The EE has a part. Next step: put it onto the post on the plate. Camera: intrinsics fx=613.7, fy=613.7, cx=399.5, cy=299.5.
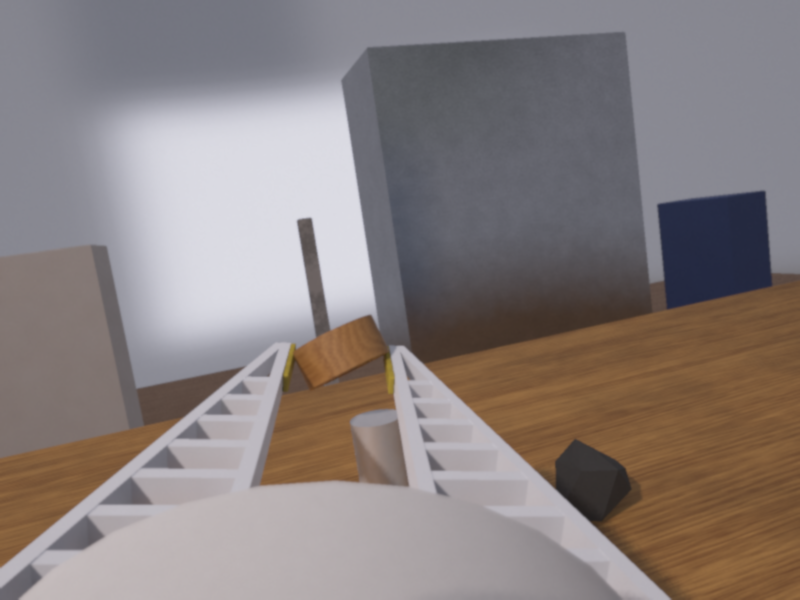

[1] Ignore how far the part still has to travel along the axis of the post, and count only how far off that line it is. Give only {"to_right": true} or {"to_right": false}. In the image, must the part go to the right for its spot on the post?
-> {"to_right": true}
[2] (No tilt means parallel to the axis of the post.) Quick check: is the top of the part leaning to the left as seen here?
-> Yes.
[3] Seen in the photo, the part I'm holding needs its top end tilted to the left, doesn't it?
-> No
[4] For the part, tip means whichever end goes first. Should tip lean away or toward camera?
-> away
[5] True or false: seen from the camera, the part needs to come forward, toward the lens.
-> False
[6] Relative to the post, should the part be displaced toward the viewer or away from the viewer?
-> Away from the viewer
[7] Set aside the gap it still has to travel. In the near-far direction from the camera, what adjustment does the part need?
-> Move it farther from the camera.
